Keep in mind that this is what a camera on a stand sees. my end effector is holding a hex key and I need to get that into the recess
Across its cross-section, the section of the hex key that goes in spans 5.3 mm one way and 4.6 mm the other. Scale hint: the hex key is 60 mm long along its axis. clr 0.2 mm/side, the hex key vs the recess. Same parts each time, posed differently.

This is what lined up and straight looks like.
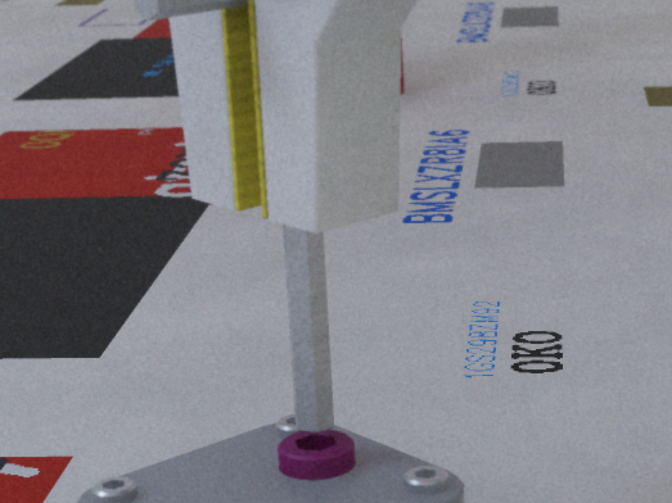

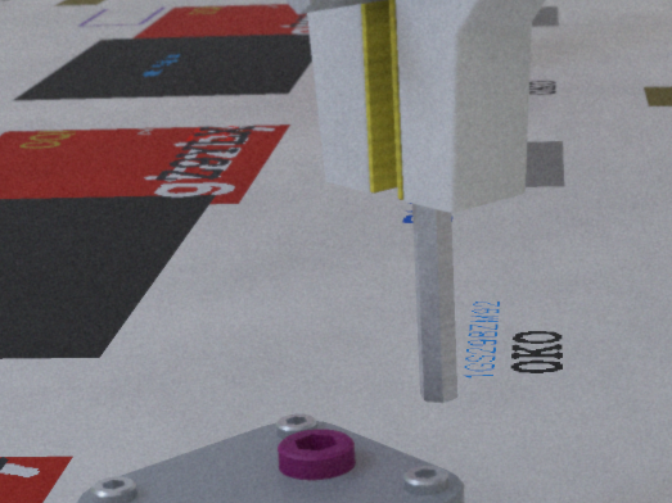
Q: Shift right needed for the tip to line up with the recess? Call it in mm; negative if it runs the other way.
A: -16.4
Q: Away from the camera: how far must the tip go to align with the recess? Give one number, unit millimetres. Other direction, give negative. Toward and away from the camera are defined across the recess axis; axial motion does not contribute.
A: -13.3
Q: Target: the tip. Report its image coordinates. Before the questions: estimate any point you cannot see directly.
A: (439, 397)

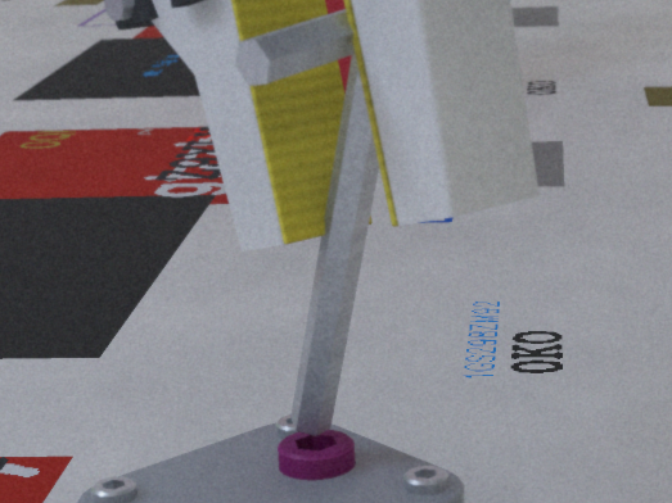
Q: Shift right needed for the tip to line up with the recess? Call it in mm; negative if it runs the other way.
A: 0.6
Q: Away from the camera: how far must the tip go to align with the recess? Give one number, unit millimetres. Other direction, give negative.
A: -1.0
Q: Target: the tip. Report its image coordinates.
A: (310, 424)

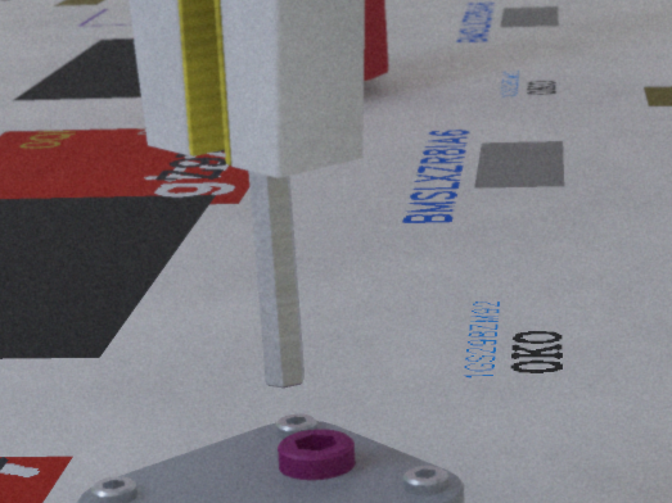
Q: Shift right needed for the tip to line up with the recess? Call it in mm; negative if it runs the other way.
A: 3.3
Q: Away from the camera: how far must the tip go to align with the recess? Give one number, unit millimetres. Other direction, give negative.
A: 0.8
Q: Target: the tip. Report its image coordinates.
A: (285, 382)

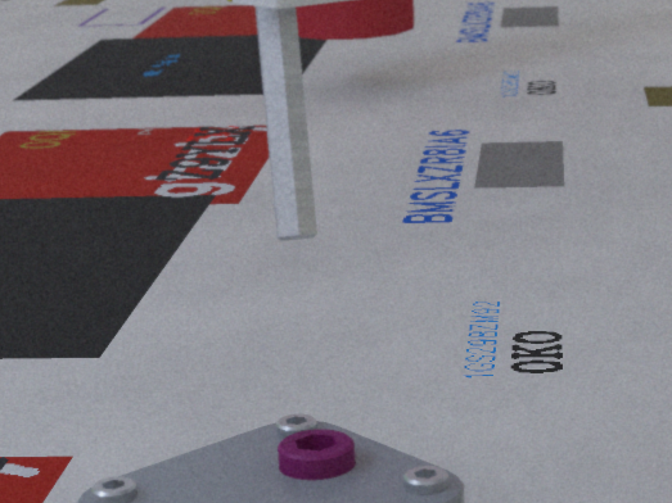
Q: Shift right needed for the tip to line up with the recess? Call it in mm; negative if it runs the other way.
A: 0.8
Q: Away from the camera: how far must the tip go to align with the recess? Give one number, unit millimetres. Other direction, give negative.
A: 4.6
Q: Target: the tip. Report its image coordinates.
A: (297, 238)

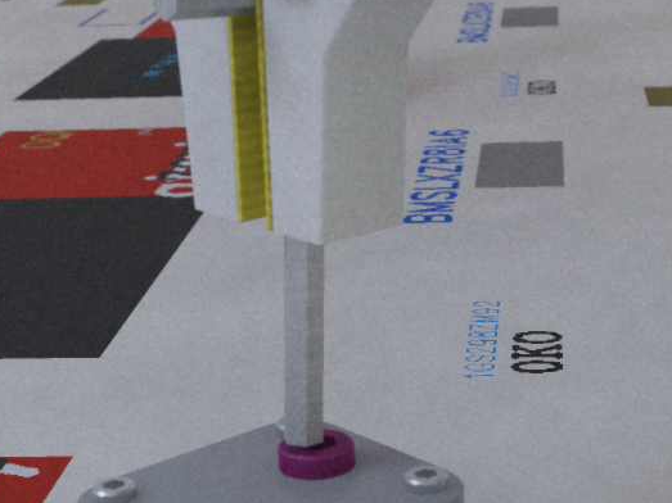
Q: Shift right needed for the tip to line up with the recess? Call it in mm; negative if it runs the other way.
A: 1.6
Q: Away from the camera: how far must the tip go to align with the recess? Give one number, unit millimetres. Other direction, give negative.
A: 1.1
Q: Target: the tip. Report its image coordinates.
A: (303, 441)

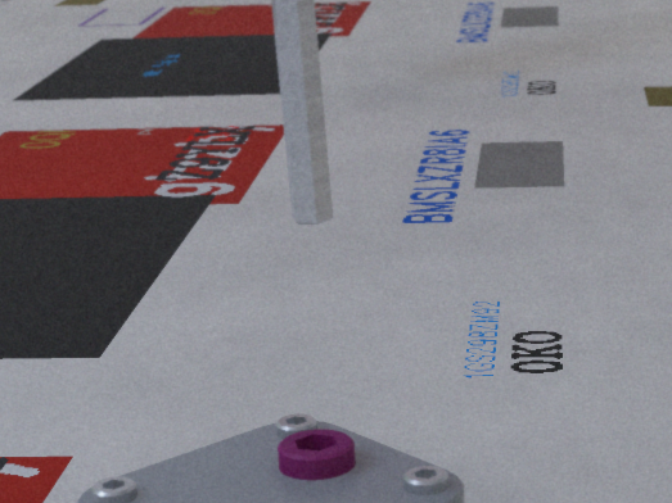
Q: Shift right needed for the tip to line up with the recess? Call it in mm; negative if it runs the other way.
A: -1.3
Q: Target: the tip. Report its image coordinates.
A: (312, 219)

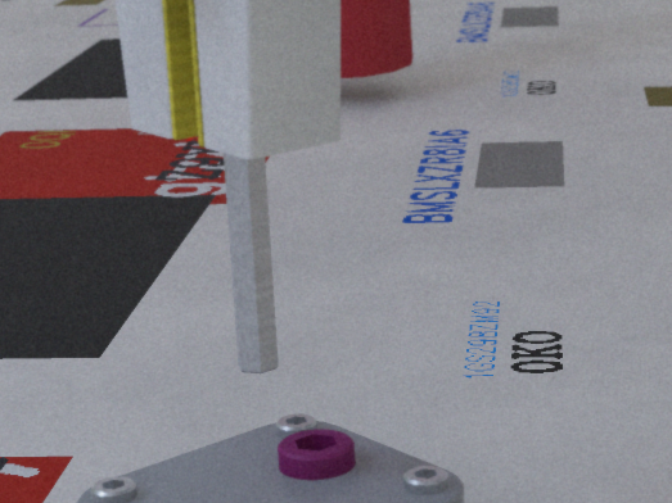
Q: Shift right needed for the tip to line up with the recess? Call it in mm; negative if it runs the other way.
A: 6.5
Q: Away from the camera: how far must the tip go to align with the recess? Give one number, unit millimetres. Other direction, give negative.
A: 4.4
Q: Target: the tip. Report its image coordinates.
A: (258, 367)
